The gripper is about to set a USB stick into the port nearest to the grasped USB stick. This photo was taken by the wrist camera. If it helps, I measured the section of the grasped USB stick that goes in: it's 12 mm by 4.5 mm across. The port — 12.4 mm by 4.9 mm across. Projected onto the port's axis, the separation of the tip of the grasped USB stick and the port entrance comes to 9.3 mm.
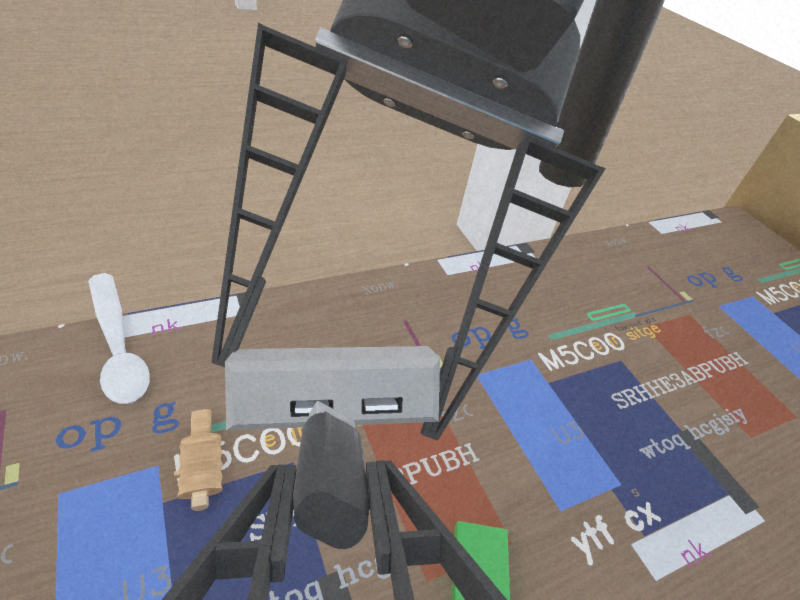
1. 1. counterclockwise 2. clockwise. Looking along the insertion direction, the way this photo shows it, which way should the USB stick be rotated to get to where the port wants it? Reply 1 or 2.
1

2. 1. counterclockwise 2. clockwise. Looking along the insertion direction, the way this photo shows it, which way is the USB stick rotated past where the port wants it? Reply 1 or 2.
2

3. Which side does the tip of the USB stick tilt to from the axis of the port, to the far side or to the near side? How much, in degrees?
near side, 3 deg

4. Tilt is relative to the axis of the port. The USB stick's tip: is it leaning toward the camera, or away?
toward

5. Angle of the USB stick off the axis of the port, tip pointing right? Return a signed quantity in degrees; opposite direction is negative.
2

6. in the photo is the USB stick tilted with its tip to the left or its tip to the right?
right

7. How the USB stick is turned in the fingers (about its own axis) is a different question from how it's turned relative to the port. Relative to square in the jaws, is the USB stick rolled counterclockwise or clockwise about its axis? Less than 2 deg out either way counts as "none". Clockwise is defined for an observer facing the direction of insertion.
clockwise
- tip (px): (331, 417)
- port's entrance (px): (311, 408)
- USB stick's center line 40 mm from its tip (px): (331, 496)
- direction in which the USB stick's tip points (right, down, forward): [-0.14, -0.16, 0.98]
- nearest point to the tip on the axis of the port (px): (311, 418)
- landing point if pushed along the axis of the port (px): (331, 406)
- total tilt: 4 deg
